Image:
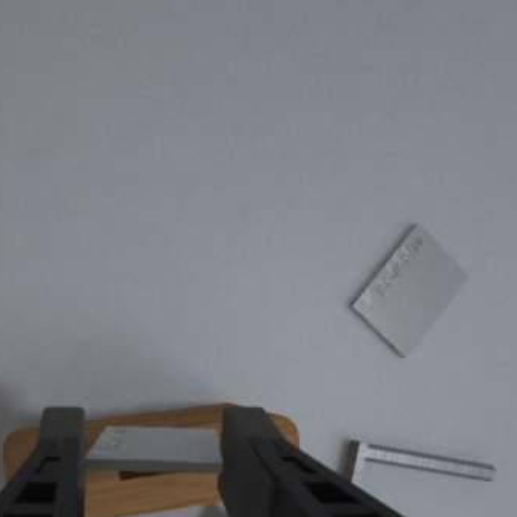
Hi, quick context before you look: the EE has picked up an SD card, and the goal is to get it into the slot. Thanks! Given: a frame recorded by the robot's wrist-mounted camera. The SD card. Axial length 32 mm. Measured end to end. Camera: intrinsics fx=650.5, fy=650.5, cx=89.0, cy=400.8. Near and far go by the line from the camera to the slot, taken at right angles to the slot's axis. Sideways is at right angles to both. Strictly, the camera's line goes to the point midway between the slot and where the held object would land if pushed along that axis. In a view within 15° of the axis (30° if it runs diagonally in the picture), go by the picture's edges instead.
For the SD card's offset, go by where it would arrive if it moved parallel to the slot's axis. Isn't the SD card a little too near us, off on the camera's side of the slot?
Yes
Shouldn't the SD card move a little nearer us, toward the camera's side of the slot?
No
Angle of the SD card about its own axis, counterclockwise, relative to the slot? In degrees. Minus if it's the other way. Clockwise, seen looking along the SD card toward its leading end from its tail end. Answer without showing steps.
-6
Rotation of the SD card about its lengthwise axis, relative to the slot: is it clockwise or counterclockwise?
clockwise
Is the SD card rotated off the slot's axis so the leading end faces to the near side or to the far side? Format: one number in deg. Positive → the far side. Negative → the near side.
16
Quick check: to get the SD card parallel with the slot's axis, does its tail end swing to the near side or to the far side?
far side
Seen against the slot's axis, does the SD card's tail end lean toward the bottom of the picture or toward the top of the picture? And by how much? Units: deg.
12 degrees down
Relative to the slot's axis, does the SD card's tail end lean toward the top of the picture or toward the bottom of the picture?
down
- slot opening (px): [171, 466]
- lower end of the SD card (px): [160, 432]
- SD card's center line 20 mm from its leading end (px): [156, 451]
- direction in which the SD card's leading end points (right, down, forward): [0.15, -0.14, 0.98]
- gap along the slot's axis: 6.7 mm
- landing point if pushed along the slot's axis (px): [151, 427]
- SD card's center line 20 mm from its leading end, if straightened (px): [192, 446]
